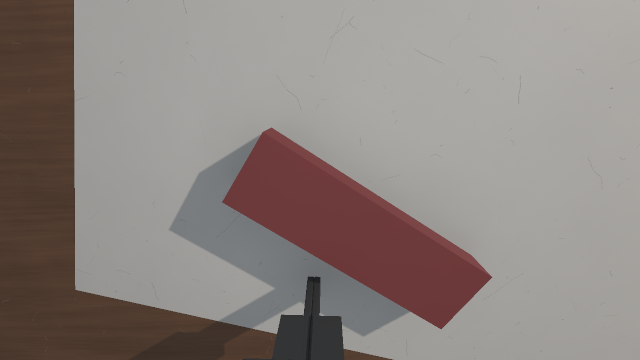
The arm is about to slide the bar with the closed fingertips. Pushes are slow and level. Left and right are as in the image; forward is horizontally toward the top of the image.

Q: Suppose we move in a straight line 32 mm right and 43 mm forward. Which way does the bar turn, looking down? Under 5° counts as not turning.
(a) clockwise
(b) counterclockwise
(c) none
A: b
